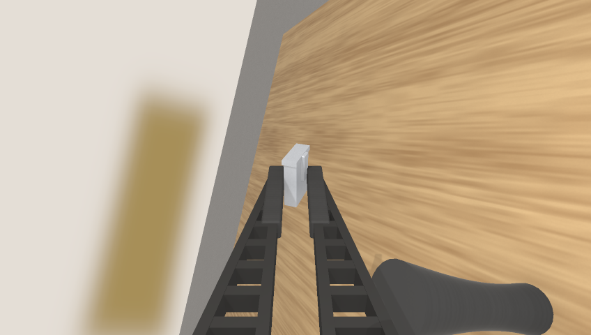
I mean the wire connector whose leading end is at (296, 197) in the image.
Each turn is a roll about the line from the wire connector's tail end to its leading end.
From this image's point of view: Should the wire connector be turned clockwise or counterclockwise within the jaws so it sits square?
counterclockwise
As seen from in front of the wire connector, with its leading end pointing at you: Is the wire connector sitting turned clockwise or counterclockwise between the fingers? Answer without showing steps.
counterclockwise
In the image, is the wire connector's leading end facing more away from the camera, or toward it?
away
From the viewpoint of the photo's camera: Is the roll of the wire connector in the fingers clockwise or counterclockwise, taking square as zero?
clockwise
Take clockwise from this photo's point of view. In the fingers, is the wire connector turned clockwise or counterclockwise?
clockwise
